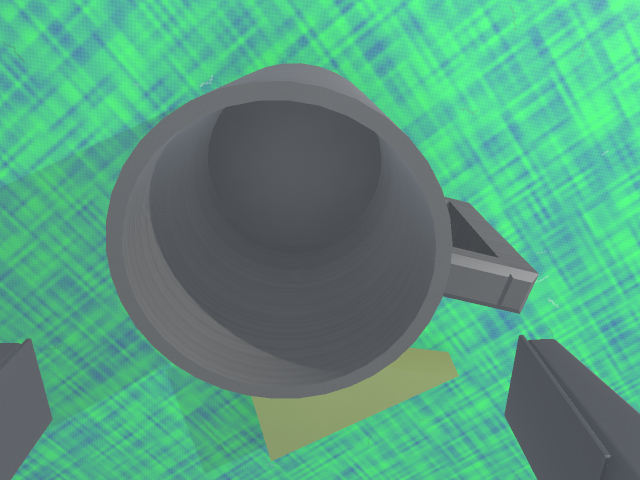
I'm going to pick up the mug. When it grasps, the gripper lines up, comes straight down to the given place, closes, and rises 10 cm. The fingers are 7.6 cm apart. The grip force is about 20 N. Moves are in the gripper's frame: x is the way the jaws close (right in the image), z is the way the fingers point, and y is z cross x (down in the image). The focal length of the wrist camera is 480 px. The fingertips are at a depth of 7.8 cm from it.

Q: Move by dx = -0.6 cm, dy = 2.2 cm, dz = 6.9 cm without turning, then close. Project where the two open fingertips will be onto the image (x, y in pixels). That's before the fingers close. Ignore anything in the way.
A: (154, 295) and (396, 294)

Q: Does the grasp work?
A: No

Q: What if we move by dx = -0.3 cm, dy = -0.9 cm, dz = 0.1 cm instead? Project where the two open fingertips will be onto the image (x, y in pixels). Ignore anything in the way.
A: (12, 330) and (496, 327)

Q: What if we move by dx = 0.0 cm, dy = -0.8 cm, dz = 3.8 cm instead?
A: (122, 244) and (453, 243)
